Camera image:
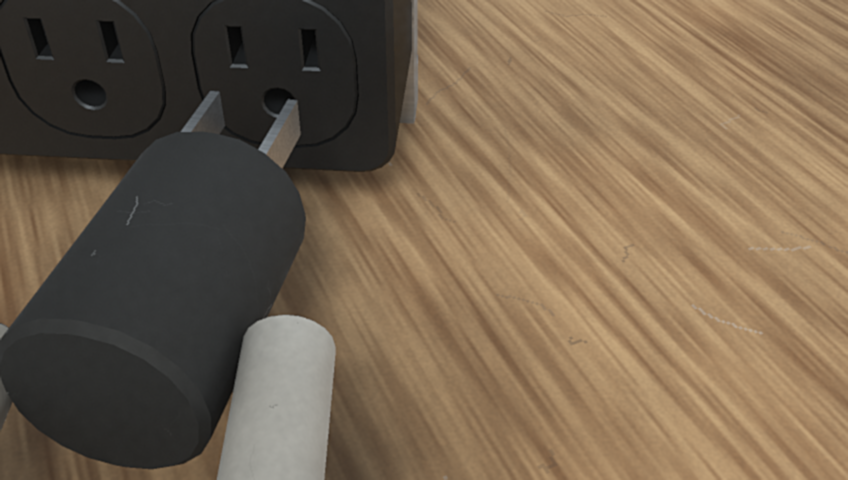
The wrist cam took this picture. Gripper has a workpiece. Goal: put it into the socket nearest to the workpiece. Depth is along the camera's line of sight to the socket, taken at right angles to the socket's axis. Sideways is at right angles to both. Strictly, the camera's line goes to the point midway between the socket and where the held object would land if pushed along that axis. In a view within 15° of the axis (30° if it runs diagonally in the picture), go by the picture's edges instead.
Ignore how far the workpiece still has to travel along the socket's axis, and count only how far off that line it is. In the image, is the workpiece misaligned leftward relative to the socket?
No
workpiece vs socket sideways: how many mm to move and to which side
1.2 mm, left
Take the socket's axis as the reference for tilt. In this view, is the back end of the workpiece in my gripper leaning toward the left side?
Yes
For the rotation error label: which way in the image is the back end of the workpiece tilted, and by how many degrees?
Left, 7.0°
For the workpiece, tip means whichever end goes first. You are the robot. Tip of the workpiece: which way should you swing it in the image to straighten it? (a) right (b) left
b
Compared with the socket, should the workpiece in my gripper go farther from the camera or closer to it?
It should go closer to the camera.
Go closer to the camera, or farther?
Closer.
